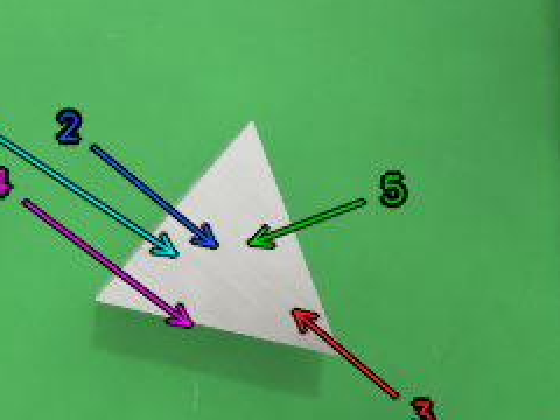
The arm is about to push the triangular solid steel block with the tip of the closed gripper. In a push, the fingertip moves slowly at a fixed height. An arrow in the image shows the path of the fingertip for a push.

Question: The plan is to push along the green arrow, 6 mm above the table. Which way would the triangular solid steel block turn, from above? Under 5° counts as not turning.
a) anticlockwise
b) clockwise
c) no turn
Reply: c
